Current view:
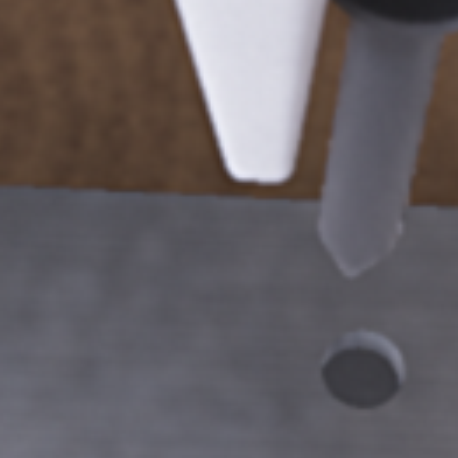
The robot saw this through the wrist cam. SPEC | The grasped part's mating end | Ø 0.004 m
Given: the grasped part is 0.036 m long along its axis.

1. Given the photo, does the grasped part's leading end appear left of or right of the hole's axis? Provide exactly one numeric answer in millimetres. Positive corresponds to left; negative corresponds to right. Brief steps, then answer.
Tip at x=350, y=271, hole at x=362, y=369
Gap along the axis ≈ 13.7 mm
Pushed straight in, it lands at x=328, y=368
Its miss has a component of 33.6 px left
Scale that way ≈ 18.12 px/mm
Offset = 33.6 / 18.12 = 1.9 mm
=> 1.9
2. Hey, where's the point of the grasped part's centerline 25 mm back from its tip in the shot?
x=392, y=50
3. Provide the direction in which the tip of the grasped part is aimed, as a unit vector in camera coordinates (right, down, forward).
[-0.04, 0.31, 0.95]
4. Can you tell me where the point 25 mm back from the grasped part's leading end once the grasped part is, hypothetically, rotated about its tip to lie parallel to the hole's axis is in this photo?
x=402, y=42
